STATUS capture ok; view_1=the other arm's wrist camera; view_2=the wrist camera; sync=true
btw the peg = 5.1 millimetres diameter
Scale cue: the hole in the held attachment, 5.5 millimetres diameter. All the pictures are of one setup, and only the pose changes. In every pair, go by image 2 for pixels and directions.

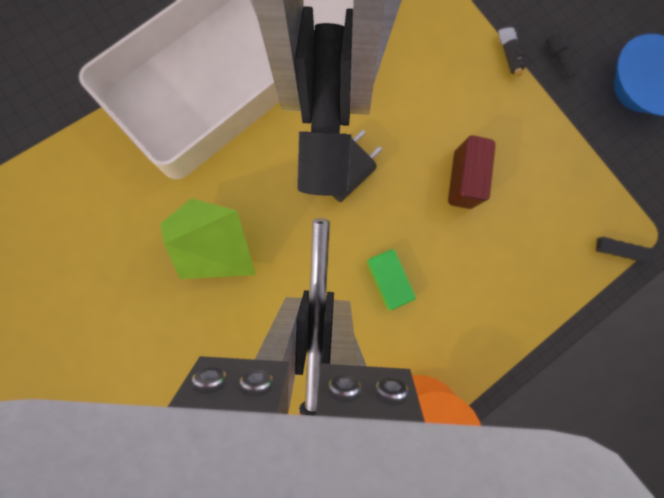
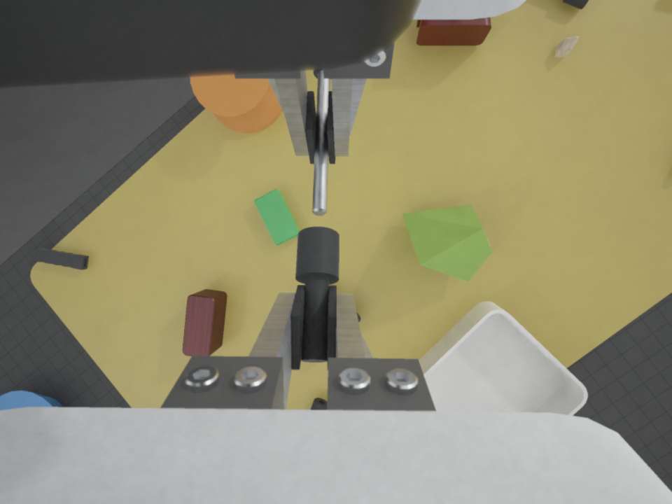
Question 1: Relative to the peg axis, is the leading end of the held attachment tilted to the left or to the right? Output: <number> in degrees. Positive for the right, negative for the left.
0
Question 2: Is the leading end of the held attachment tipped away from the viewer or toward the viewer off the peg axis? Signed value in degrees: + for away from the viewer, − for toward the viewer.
0
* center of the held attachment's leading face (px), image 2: (318, 234)
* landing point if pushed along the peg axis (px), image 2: (319, 213)

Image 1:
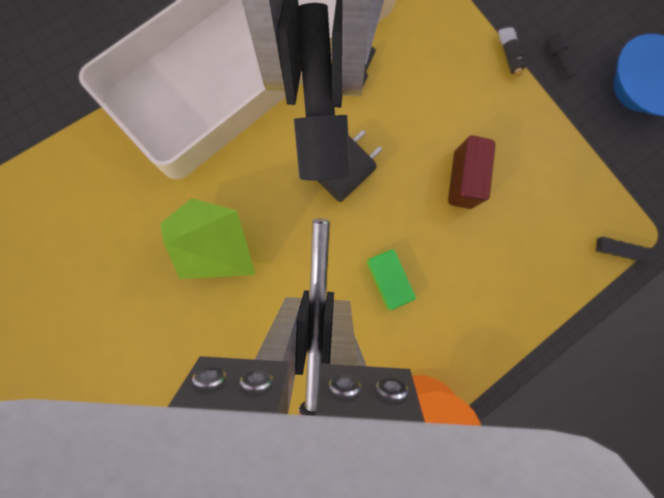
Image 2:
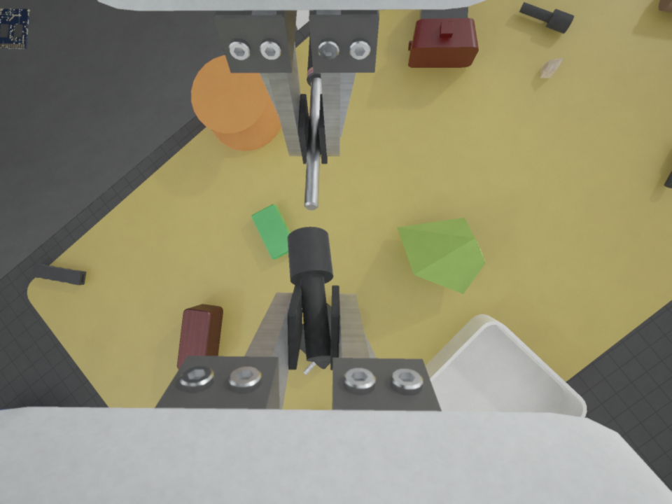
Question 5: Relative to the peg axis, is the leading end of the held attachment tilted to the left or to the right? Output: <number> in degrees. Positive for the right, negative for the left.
-7
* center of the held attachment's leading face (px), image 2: (307, 236)
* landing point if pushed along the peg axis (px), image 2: (309, 205)

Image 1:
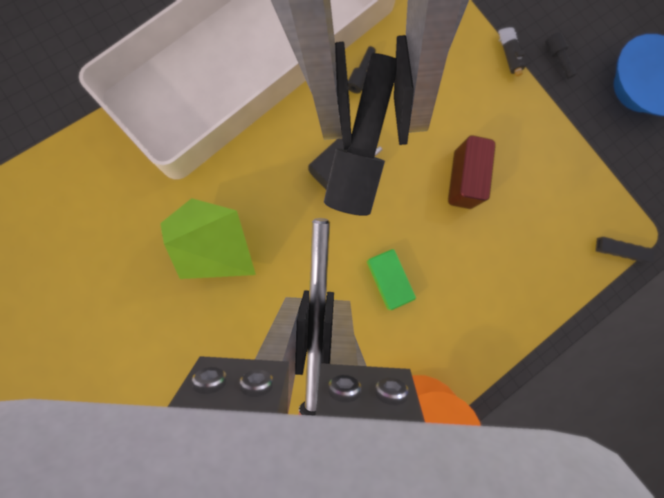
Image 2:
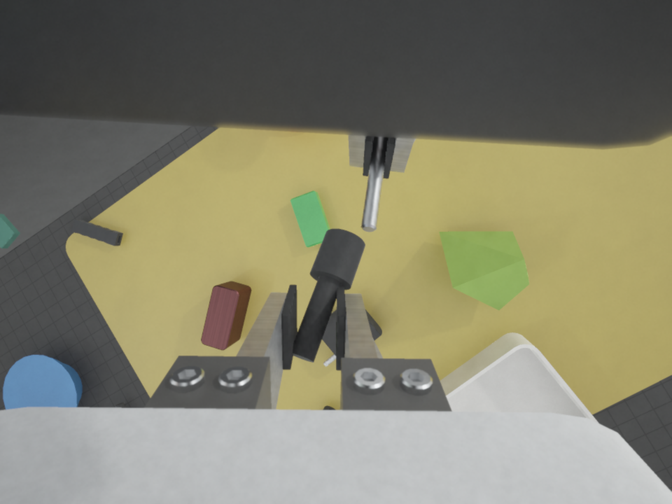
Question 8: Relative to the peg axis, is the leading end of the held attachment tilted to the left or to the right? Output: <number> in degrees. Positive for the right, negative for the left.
10
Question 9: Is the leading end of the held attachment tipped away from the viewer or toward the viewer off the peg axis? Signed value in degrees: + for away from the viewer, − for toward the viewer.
0
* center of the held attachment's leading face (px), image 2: (345, 238)
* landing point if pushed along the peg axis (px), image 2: (347, 230)
